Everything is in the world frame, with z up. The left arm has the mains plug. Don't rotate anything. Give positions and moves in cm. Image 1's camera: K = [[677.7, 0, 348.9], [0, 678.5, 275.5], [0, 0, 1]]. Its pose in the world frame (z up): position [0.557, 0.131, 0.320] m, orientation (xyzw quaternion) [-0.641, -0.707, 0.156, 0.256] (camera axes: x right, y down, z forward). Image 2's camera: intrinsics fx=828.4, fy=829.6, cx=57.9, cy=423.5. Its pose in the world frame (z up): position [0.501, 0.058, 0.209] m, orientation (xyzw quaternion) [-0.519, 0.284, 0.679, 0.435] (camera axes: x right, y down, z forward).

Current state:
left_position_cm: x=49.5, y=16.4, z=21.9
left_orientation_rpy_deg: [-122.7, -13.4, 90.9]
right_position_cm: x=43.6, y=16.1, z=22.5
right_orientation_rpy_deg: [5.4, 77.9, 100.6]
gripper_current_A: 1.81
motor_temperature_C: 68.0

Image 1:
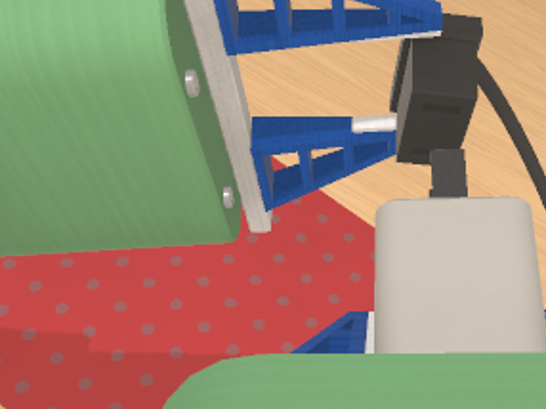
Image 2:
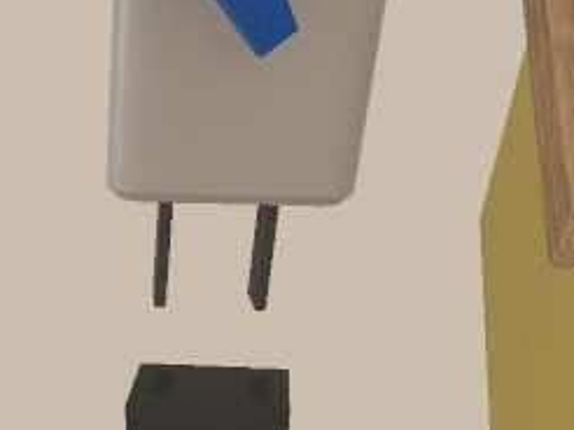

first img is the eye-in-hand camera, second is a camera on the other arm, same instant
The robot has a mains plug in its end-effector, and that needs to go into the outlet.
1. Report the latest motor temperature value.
68.0 C
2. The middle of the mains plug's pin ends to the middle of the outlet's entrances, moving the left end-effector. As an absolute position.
x=48.4, y=16.2, z=21.8
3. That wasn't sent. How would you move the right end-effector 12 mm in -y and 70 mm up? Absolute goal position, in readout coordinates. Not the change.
x=43.6, y=14.9, z=29.5
